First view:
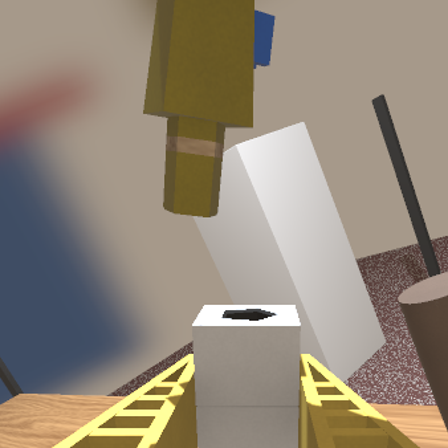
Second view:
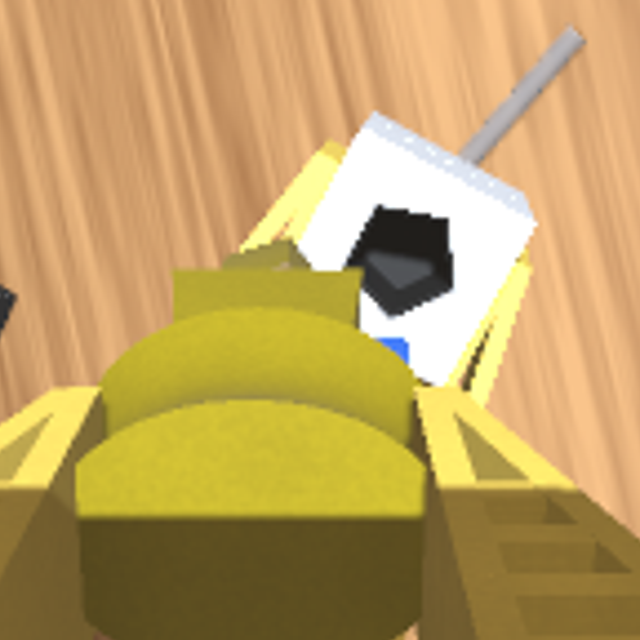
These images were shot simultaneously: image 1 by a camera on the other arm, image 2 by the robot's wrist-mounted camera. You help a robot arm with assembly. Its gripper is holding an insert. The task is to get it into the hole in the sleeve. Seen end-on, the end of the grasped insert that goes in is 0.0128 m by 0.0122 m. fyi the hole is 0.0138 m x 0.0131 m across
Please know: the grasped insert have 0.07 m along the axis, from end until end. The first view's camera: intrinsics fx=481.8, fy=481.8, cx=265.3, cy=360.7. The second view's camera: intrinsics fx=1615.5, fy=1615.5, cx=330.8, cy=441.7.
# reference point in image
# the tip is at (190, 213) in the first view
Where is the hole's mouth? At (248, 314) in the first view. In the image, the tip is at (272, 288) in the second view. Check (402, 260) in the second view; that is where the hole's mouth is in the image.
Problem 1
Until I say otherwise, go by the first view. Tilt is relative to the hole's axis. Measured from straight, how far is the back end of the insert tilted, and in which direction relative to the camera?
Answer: 4°, toward the camera
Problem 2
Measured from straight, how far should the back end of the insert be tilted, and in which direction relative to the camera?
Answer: 4°, away from the camera
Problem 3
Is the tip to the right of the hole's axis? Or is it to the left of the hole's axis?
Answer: Left
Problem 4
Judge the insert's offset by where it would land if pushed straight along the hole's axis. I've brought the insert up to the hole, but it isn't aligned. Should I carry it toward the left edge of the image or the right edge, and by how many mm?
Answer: The right edge, 13.4 mm
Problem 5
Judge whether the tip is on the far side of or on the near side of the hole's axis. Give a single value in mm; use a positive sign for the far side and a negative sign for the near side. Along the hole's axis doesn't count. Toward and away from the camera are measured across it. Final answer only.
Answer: -5.3
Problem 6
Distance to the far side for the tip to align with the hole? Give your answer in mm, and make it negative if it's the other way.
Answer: 5.3
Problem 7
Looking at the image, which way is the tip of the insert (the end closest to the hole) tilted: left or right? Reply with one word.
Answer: left
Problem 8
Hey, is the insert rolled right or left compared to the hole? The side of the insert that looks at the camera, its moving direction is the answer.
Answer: Right
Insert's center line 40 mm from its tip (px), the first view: (204, 8)
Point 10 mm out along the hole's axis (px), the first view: (247, 275)
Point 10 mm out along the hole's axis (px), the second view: (400, 271)
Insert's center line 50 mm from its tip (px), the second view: (259, 446)
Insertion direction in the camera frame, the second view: [0.07, -0.25, 0.96]
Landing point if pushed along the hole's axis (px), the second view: (292, 256)
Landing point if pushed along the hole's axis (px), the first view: (195, 319)
